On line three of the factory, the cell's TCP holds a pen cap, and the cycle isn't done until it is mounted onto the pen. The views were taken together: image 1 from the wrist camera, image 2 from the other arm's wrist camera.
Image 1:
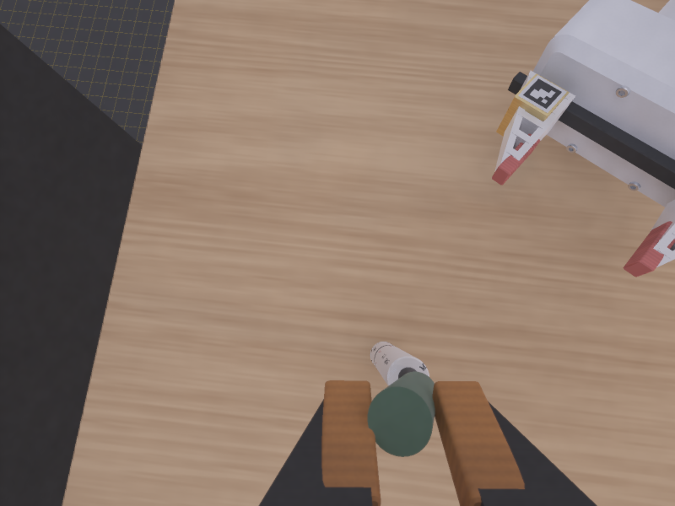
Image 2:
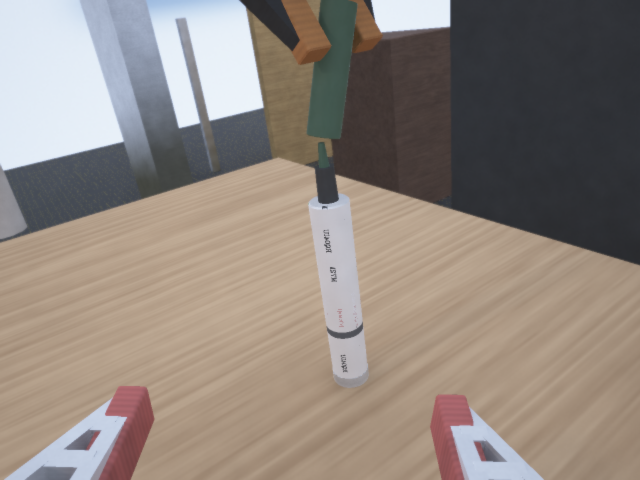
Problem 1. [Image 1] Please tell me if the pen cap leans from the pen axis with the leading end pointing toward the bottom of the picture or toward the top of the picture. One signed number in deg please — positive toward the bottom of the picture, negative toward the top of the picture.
4

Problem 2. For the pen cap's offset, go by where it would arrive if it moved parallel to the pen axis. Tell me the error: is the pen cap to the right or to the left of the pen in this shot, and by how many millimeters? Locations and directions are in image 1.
To the left, 1.9 millimeters

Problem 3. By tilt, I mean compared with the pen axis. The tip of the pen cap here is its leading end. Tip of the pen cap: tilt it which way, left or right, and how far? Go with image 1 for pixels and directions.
15° to the left

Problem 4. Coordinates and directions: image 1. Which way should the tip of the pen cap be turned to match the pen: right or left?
Left
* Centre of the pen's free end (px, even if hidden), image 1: (421, 389)
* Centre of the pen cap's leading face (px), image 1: (416, 392)
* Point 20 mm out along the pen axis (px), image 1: (437, 404)
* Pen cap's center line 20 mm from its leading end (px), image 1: (410, 402)
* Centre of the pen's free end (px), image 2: (321, 142)
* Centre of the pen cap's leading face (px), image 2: (323, 136)
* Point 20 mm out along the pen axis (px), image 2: (313, 85)
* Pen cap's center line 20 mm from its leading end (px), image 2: (330, 78)
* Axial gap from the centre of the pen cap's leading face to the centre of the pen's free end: 1.8 mm
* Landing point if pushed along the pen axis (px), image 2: (324, 141)
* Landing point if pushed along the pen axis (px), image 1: (415, 391)
